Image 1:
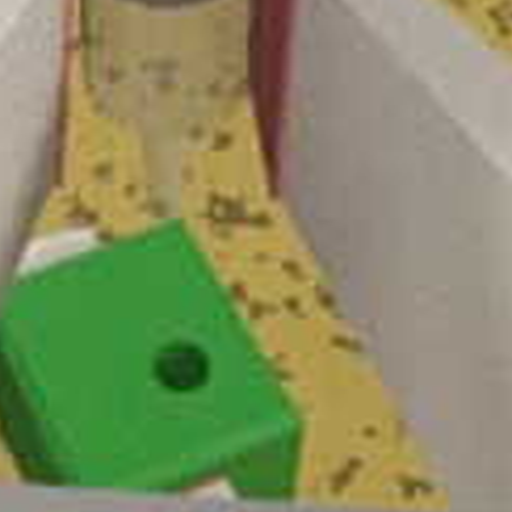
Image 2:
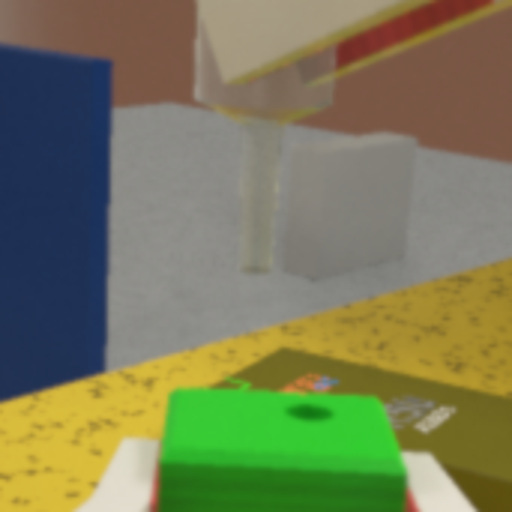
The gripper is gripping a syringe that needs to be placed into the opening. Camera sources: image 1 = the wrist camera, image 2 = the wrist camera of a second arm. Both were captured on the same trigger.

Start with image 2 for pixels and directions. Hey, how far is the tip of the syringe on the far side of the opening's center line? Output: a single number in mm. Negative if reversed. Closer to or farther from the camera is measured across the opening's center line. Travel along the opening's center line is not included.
1
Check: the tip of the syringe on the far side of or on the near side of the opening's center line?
far side
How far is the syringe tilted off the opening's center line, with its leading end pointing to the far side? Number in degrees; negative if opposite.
1
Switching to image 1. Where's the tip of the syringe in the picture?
[166, 204]
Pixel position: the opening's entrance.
[181, 366]
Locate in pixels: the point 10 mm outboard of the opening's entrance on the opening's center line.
[184, 317]
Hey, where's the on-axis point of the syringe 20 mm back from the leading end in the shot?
[166, 89]
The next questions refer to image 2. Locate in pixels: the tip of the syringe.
[254, 270]
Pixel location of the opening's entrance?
[309, 412]
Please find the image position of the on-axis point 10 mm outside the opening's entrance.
[314, 343]
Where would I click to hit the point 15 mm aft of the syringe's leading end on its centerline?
[260, 159]
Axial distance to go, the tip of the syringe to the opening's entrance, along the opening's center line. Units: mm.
19 mm
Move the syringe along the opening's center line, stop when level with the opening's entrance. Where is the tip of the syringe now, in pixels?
[246, 405]
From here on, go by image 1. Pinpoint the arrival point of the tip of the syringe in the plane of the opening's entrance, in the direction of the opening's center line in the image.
[161, 302]
